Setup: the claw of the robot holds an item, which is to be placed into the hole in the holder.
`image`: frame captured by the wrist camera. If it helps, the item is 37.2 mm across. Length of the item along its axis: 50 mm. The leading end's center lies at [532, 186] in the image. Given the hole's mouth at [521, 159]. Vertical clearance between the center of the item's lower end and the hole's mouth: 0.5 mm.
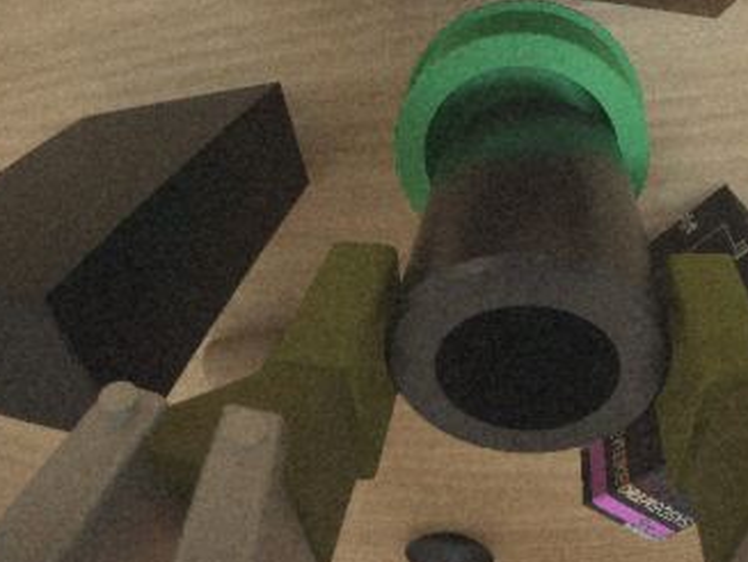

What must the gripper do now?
Shift the item 2.5 mm left and 5.3 mm to the near side. Then slide it straight in.

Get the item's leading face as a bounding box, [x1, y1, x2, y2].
[438, 97, 628, 263]

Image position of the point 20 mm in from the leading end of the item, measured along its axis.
[531, 244]

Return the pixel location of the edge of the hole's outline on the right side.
[618, 164]

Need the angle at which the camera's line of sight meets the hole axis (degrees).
26°

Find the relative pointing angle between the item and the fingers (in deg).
2°

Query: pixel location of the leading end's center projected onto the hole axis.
[520, 160]

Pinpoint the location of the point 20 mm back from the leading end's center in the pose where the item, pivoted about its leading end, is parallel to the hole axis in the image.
[530, 242]

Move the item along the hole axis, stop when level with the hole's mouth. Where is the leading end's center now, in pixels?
[532, 185]
